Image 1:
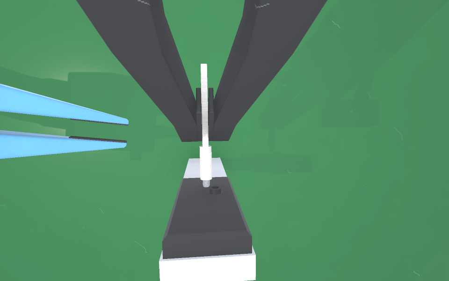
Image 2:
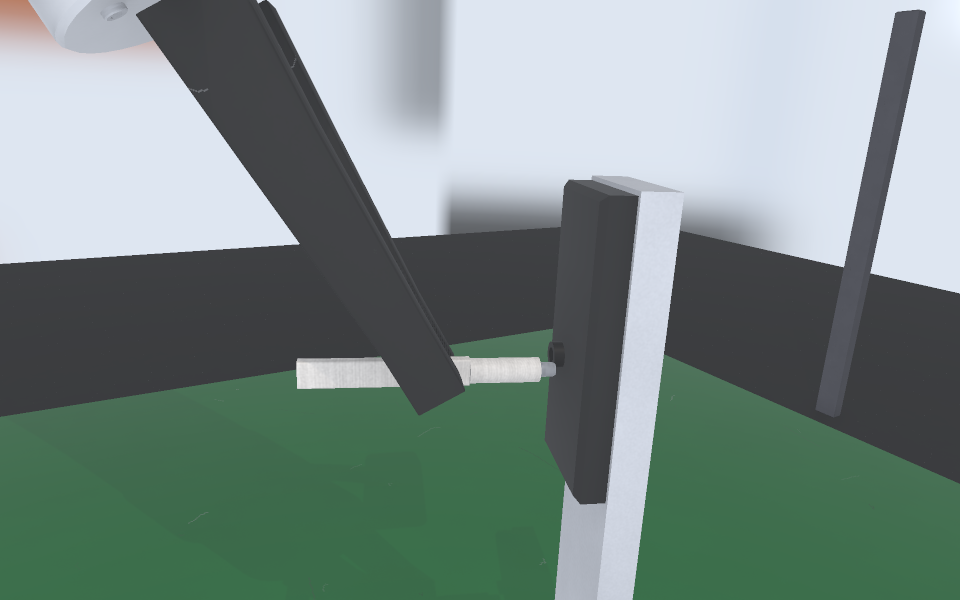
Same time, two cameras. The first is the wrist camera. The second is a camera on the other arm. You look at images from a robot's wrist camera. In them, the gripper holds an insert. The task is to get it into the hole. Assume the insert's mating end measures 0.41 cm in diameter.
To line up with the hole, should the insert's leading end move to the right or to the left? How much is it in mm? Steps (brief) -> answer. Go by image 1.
Tip at (206, 186), hole at (215, 187)
Gap along the axis ≈ 0.1 mm
Pushed straight in, it lands at (206, 186)
Its miss has a component of 8.9 px to the left
Scale that way ≈ 1.68 px/mm
Offset = 8.9 / 1.68 = 5.3 mm
Answer: right, 5.3 mm
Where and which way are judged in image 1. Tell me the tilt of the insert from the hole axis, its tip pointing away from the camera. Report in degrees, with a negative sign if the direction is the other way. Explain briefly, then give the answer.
If it were straight, the insert would be seen about 72° from end-on
It's seen about 72° from end-on
Its rear end leans 72 - 72 = 0°
Answer: 0
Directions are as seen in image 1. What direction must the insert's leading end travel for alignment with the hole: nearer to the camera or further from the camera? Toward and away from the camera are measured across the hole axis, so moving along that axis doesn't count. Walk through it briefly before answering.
Image 1: tip at (206, 186), hole at (215, 187)
Image 2: tip at (554, 369), hole at (551, 354)
Let g be the gap along the axis, d the offset away from image 1's camera, and s the offset to the right in image 1
s ≈ -5.3 mm
In image 1 it looks 0.8 mm out along the axis: 0.95 g + 0.31 d + 0.01 s = 0.8
In image 2 it looks 4.0 mm across the axis (down is positive): 0.92 d - 0.38 s = 4.0
Solving: g = 0.2 mm, d = 2.2 mm
Answer: nearer
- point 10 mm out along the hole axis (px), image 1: (214, 170)
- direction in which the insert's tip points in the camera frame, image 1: [0.01, 0.99, 0.12]
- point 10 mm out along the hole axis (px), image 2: (517, 355)
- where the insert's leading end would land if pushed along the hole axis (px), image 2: (555, 369)
